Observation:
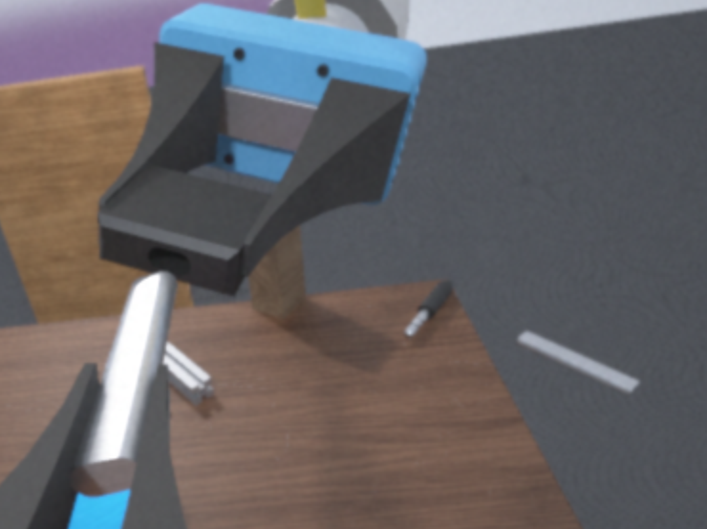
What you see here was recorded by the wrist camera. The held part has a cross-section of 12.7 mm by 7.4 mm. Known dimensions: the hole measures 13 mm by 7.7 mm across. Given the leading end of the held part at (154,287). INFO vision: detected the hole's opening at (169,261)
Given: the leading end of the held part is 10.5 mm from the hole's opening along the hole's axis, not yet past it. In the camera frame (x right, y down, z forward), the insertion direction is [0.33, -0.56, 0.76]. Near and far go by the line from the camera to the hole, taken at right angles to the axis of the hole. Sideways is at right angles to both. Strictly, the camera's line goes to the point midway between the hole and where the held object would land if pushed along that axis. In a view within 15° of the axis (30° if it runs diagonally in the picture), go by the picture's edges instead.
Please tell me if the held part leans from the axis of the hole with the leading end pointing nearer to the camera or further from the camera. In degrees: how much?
Further, 17°
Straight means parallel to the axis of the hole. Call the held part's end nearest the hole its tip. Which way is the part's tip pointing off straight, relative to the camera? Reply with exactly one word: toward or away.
away
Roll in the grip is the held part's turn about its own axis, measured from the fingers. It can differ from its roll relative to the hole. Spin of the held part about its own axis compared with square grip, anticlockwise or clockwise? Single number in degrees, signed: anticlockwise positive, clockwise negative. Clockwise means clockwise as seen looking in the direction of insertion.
19
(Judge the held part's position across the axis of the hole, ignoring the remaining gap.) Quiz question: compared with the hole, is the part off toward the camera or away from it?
Away from it
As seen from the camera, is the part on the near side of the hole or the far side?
far
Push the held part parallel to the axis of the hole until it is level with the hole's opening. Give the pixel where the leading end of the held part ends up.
(170,266)
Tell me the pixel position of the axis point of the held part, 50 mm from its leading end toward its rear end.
(125,402)
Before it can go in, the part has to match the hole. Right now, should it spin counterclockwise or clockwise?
clockwise
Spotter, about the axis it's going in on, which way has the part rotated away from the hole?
Counterclockwise
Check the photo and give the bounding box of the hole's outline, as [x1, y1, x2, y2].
[148, 247, 190, 275]
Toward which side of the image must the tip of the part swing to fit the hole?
Right
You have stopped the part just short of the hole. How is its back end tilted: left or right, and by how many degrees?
Right, 10°
